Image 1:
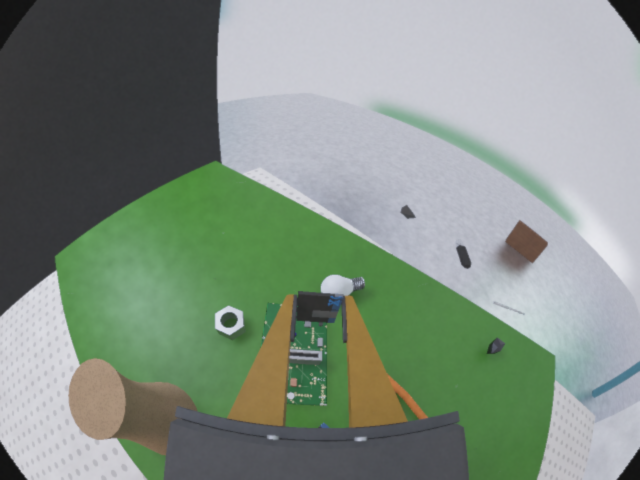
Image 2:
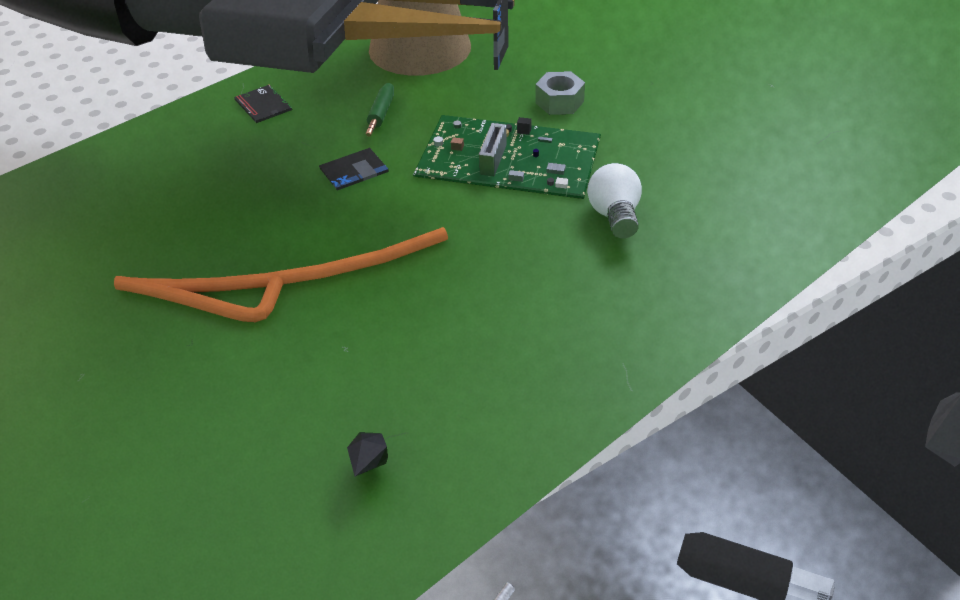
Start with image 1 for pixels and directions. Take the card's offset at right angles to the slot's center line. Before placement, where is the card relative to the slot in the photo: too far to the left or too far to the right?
It's too far to the right.

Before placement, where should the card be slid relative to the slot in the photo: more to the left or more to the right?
It should be slid more to the left.

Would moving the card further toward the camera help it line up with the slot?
Yes

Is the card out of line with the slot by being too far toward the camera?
No
